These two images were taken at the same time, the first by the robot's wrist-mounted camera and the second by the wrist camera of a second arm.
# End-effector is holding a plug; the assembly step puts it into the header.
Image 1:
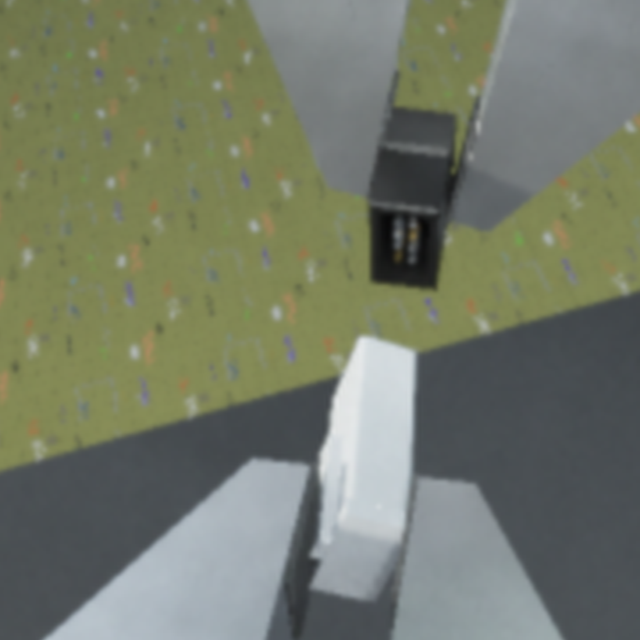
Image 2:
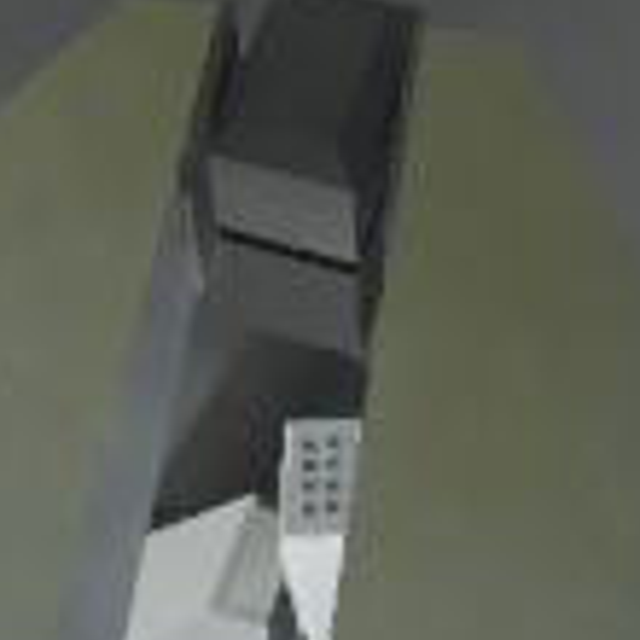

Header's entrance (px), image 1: (403, 249)
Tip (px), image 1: (373, 376)
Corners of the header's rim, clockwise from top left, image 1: (377, 212), (430, 218), (427, 284), (378, 278)
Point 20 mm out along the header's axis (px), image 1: (383, 353)
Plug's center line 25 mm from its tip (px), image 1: (362, 540)
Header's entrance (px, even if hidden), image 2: (327, 256)
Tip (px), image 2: (321, 475)
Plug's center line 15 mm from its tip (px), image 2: (338, 554)
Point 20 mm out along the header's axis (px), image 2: (335, 377)
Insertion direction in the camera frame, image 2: [0.08, -0.55, -0.83]
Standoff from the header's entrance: 28.8 mm
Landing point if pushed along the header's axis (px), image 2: (307, 317)
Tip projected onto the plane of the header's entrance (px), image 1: (405, 220)
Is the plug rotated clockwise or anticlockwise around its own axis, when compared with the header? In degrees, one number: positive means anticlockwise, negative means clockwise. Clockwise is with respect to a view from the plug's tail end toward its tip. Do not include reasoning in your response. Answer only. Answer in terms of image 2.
-19
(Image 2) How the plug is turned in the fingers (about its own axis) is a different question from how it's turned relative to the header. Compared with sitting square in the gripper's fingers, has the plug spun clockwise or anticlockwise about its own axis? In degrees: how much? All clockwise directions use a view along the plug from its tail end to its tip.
Clockwise, 19°
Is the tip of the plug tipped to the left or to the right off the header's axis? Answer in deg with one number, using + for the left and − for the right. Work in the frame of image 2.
3
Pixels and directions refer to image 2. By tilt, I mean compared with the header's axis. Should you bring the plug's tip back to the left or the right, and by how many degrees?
The right, 3°
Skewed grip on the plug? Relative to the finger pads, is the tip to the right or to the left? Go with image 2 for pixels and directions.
Left
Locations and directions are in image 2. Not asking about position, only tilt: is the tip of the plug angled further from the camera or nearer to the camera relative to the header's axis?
Further
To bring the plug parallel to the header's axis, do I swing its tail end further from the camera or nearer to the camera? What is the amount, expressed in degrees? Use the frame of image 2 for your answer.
Further, 6°
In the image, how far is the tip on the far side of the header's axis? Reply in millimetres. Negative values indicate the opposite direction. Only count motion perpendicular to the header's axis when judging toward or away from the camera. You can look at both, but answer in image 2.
-4.7
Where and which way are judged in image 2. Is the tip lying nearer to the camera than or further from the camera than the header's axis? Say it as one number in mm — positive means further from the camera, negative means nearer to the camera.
-4.7
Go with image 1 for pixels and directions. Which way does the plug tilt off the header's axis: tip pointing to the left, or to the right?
Left
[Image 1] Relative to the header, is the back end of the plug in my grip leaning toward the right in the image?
Yes
